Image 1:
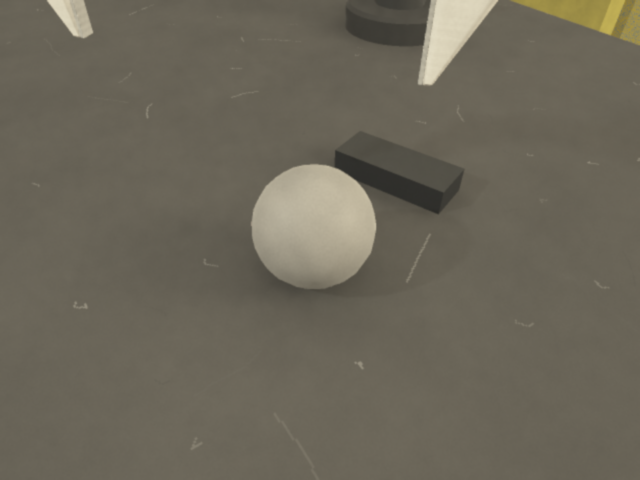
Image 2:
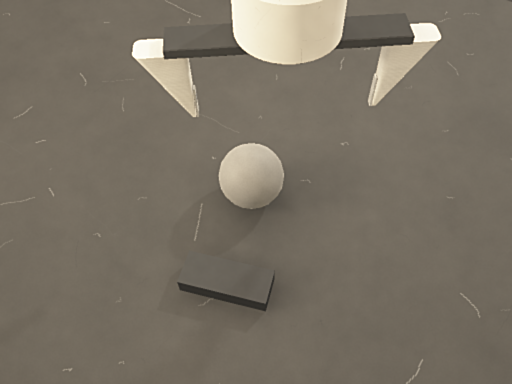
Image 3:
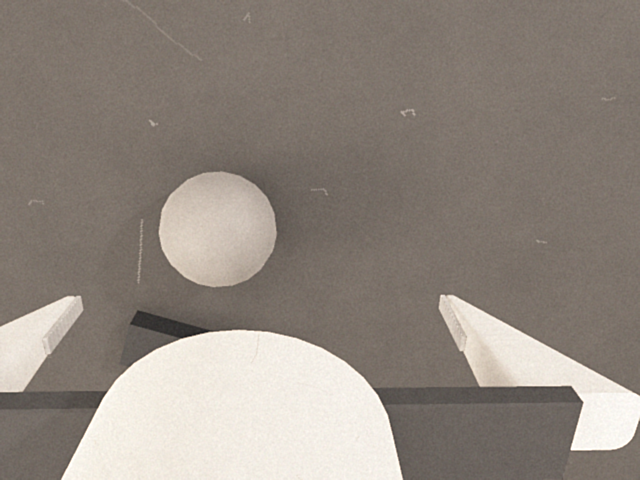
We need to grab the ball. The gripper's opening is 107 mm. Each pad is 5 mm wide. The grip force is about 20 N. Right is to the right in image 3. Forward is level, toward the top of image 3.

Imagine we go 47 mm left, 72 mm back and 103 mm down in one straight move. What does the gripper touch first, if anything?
The table
